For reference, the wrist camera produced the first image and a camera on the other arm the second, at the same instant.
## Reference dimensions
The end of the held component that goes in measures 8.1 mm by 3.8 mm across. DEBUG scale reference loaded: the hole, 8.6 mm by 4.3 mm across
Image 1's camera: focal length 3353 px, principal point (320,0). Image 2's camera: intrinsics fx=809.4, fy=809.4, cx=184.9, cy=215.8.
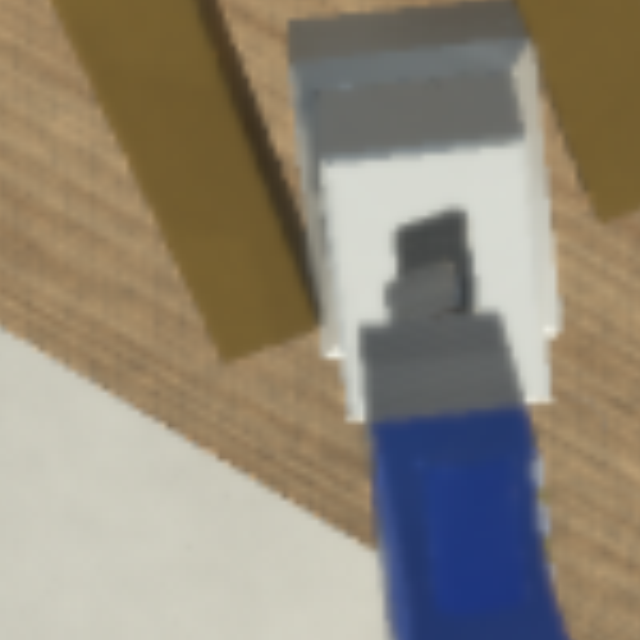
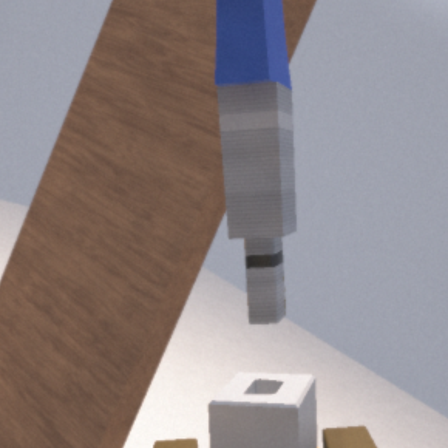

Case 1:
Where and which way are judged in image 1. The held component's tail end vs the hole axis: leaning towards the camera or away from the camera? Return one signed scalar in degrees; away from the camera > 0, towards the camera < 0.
0
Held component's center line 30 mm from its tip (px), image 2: (256,92)
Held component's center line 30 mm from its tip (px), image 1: (467,582)
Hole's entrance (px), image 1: (436,282)
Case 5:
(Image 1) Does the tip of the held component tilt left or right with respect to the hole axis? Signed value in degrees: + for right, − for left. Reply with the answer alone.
-1
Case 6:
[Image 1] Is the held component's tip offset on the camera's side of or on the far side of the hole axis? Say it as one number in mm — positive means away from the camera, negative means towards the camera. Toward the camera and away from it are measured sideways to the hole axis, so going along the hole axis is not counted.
-0.8
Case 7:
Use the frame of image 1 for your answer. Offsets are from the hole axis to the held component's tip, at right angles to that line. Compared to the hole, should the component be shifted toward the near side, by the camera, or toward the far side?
Toward the far side, 0.8 mm.
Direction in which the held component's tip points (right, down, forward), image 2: [0.06, 1.00, 0.04]
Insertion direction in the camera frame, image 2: [0.04, 1.00, 0.04]
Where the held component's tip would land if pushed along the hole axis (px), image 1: (417,270)
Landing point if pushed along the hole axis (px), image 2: (270,388)
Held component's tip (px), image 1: (424,332)
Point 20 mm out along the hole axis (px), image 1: (455,425)
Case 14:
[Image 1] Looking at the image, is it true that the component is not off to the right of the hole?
Yes
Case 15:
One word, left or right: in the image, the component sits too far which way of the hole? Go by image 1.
left
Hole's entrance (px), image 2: (264,387)
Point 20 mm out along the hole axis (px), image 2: (259,238)
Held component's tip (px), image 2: (268,319)
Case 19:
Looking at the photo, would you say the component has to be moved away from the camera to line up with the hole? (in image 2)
Yes
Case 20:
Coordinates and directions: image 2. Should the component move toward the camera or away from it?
away
